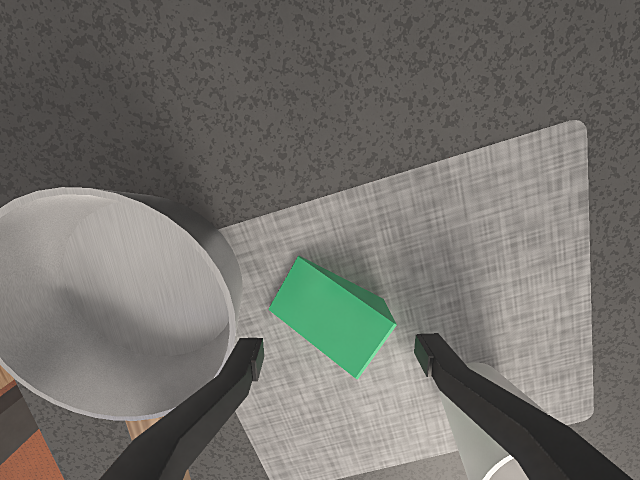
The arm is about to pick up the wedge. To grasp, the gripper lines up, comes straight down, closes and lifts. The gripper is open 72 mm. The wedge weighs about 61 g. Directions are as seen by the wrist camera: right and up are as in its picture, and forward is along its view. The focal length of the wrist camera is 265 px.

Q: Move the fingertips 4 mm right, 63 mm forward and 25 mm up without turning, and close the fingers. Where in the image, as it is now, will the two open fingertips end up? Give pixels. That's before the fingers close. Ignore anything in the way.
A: (287, 276) and (388, 274)

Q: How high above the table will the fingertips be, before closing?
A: 6 mm

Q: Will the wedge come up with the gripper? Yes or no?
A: No

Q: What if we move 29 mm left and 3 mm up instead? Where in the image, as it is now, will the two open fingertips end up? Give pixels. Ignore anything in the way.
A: (203, 340) and (354, 336)

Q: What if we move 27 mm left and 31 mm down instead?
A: (207, 411) and (358, 407)

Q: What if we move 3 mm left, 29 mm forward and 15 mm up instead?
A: (269, 300) and (391, 297)

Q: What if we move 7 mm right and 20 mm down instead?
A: (279, 388) and (429, 385)
